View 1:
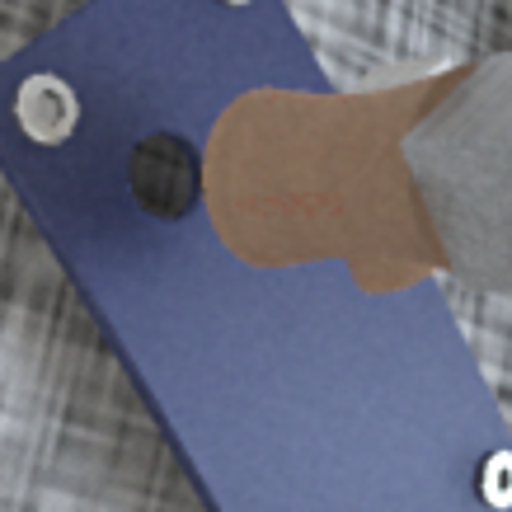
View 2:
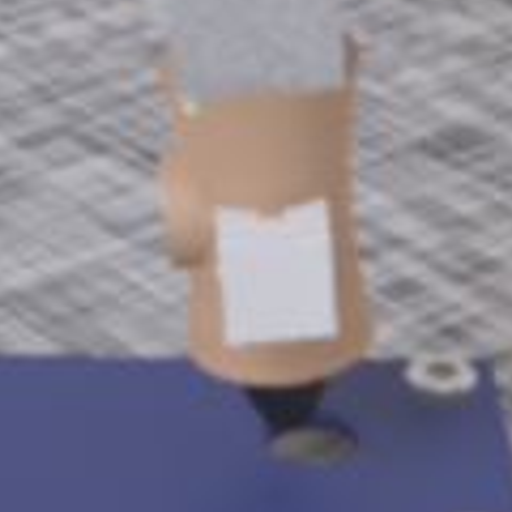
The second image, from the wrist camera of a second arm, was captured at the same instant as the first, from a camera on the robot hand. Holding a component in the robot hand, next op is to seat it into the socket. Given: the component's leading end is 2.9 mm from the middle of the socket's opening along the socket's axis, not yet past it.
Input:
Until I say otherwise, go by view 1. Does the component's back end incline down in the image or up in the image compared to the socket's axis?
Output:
Down
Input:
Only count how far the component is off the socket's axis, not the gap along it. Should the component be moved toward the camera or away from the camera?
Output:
toward the camera
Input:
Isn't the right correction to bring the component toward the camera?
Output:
Yes
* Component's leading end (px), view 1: [213, 180]
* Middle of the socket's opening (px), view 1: [168, 175]
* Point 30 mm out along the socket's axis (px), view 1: [379, 126]
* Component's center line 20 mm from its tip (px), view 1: [362, 174]
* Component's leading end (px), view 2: [287, 420]
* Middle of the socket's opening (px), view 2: [312, 435]
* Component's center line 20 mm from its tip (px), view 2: [270, 209]
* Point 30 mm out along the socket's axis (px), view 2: [330, 116]
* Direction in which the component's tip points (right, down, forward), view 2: [0.06, 0.79, 0.61]
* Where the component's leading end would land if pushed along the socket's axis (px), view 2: [286, 449]
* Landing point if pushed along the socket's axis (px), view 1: [196, 184]
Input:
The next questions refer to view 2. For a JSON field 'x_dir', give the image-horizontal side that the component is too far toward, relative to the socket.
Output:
left
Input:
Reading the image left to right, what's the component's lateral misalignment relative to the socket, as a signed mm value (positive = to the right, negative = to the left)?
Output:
-2.2 mm
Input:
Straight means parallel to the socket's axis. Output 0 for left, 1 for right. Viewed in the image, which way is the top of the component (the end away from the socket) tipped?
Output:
0
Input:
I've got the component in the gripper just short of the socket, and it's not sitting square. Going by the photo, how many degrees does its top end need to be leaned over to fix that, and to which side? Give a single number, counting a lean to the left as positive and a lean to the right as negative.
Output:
-6.3°
